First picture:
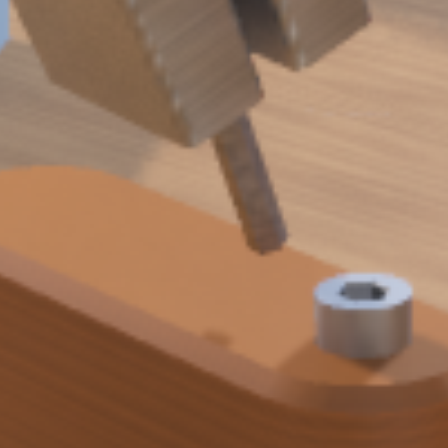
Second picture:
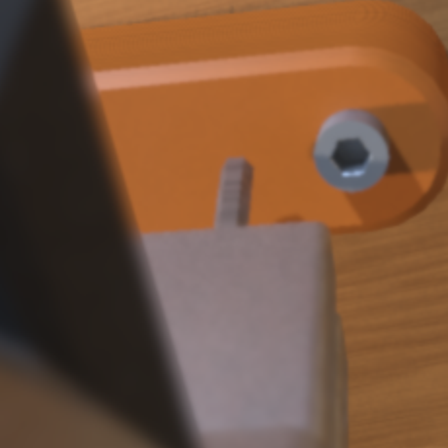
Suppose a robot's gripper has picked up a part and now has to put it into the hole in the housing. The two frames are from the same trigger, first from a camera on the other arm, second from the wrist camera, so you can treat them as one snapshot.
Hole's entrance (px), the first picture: (363, 291)
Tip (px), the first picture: (269, 243)
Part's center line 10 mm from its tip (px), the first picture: (234, 141)
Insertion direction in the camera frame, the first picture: [0.07, 0.90, 0.43]
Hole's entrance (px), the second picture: (350, 156)
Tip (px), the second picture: (237, 167)
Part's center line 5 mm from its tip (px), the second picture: (234, 200)
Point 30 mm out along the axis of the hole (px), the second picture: (323, 287)
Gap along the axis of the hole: 1 mm
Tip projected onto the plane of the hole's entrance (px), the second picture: (238, 165)
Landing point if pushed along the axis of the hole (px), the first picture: (269, 250)
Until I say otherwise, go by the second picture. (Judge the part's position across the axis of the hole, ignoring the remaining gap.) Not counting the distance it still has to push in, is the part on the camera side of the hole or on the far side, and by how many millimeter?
On the far side, 5 mm.
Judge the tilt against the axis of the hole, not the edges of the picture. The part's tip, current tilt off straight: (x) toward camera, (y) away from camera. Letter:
x
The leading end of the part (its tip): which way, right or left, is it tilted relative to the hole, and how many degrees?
Left, 10°
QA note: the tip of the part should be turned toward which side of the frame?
Right
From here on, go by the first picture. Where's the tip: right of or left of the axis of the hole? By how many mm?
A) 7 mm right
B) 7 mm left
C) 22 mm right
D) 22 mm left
B
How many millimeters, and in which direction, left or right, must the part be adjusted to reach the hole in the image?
7 mm, right
